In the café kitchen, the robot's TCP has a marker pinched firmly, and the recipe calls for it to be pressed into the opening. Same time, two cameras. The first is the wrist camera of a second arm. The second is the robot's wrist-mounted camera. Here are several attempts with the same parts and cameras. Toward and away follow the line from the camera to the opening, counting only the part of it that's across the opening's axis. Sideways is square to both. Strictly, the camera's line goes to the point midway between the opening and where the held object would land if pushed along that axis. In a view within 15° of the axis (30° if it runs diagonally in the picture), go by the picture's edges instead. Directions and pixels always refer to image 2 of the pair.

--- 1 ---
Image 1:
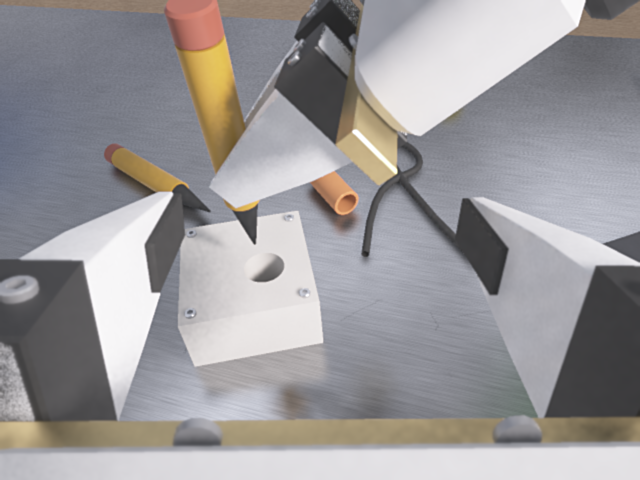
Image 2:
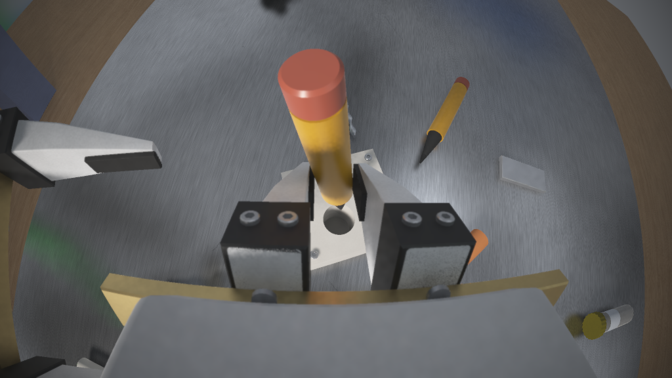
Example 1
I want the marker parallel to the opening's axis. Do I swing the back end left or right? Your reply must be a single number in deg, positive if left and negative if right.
-8

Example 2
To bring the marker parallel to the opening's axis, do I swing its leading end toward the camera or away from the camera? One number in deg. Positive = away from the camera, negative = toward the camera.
-3

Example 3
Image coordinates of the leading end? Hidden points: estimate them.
(341, 208)

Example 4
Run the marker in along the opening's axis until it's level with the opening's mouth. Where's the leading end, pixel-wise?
(338, 215)

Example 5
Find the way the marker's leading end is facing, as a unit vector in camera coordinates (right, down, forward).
[0.09, 0.34, 0.94]

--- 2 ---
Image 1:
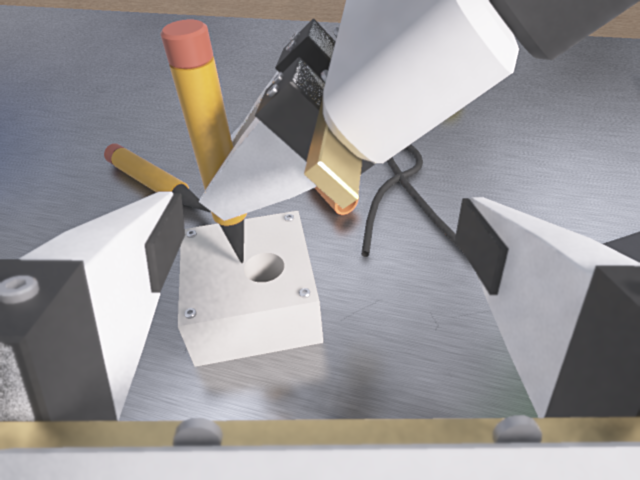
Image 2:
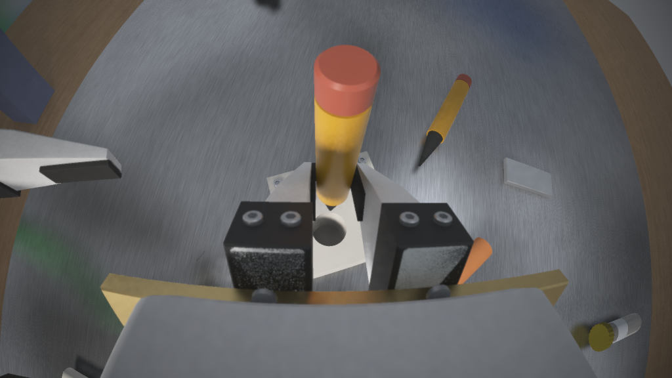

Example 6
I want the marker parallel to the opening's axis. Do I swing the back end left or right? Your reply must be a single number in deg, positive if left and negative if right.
-1

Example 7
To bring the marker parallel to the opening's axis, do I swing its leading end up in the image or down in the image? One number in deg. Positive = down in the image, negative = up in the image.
0

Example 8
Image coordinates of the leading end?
(330, 209)

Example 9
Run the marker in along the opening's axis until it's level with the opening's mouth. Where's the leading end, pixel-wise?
(330, 210)

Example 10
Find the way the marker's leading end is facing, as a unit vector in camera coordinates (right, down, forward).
[-0.04, 0.36, 0.93]

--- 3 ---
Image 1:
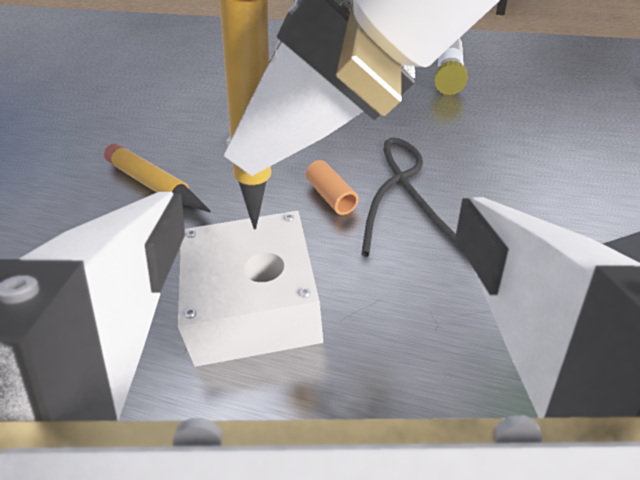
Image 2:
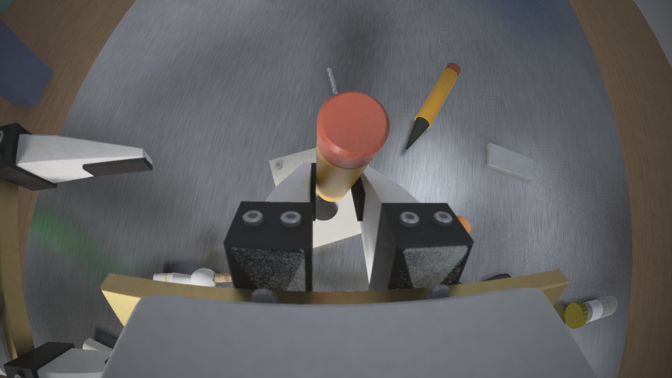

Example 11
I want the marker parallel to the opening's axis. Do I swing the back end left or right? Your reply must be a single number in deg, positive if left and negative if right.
0

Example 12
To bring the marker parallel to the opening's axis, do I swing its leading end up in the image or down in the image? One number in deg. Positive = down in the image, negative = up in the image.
7

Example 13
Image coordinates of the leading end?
(329, 194)

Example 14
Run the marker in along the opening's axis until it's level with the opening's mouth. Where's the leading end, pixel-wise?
(327, 203)

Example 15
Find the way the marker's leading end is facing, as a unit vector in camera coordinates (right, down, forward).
[-0.06, 0.15, 0.99]

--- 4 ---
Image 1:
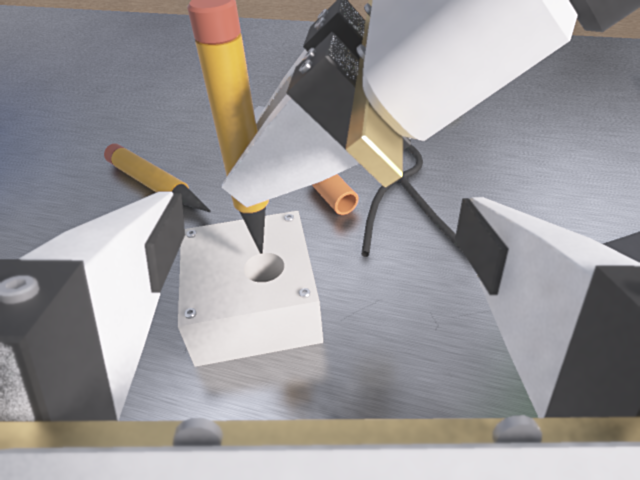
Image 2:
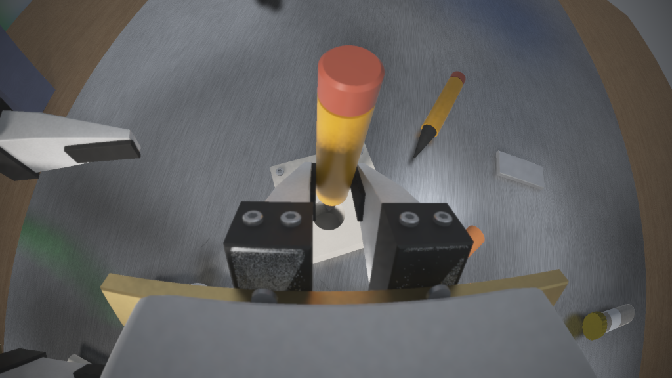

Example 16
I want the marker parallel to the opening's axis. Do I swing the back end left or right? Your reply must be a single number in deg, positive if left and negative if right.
0

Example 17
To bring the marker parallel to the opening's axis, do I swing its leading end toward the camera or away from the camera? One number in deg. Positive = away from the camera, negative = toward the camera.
0

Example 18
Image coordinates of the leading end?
(329, 209)

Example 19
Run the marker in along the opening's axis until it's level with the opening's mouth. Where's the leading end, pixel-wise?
(328, 214)

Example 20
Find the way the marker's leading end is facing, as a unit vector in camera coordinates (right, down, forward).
[-0.05, 0.35, 0.93]

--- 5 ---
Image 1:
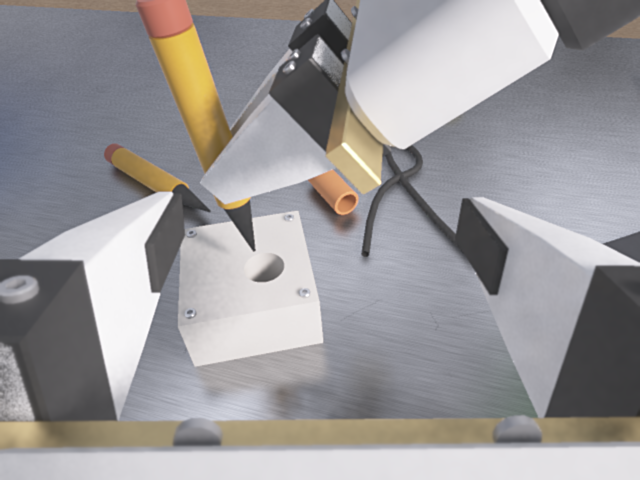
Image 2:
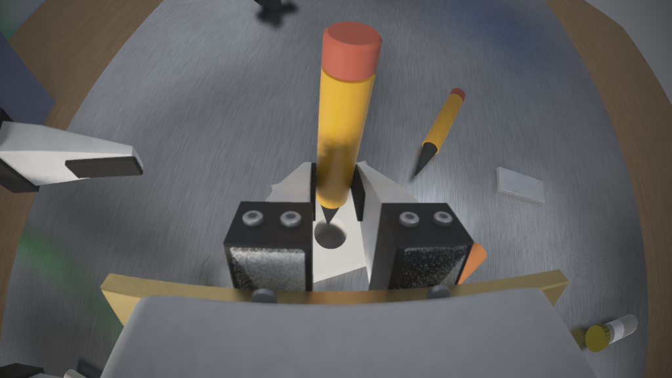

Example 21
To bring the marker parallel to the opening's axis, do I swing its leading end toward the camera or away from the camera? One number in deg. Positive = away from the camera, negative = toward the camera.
7

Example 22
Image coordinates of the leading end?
(328, 222)

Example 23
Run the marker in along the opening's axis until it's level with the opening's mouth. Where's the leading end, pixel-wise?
(327, 229)

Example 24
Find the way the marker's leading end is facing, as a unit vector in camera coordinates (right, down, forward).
[-0.07, 0.52, 0.85]

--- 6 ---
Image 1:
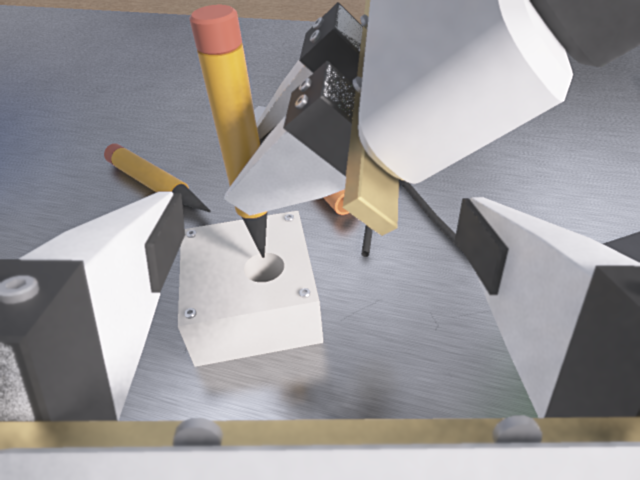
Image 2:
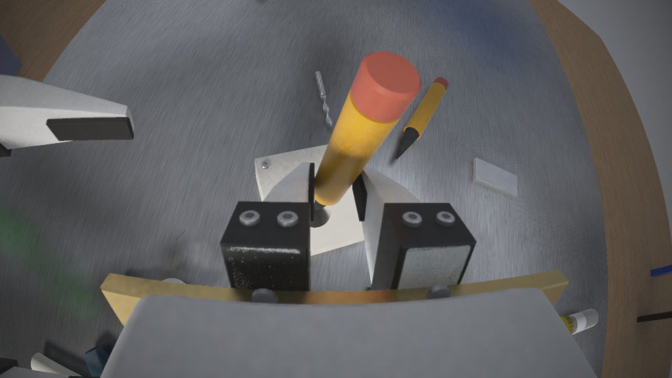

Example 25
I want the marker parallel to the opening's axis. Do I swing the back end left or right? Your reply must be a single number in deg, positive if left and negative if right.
0

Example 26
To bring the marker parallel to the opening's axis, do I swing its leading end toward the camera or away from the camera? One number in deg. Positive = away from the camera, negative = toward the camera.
0

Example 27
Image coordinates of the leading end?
(317, 208)

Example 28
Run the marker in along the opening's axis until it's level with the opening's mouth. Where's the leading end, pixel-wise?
(315, 211)

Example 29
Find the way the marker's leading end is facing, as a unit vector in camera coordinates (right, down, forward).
[-0.20, 0.34, 0.92]
